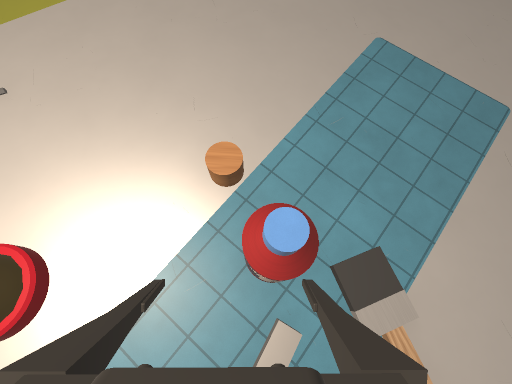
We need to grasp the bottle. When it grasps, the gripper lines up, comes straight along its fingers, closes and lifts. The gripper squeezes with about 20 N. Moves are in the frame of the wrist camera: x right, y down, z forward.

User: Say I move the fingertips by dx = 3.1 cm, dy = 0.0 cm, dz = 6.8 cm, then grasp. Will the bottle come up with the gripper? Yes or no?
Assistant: Yes

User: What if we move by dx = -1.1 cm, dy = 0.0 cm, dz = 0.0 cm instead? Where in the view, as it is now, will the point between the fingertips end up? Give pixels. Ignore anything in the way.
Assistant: (214, 282)

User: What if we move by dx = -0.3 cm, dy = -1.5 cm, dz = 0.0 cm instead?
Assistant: (229, 255)
